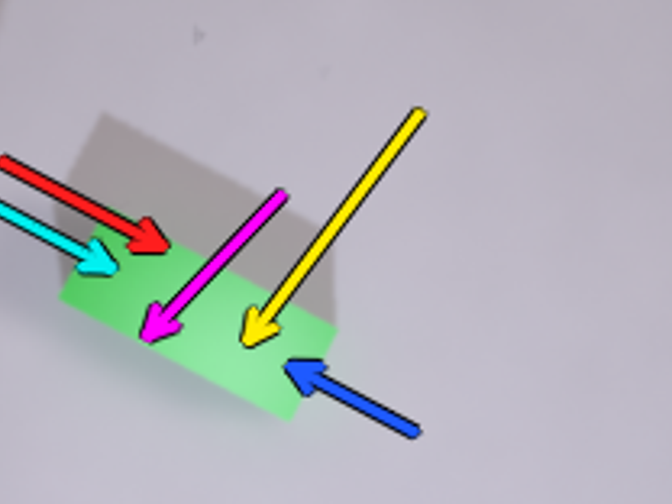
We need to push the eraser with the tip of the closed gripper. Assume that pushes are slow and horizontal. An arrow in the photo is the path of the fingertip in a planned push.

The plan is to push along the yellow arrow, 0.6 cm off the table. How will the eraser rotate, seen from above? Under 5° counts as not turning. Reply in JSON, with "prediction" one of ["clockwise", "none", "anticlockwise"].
{"prediction": "clockwise"}
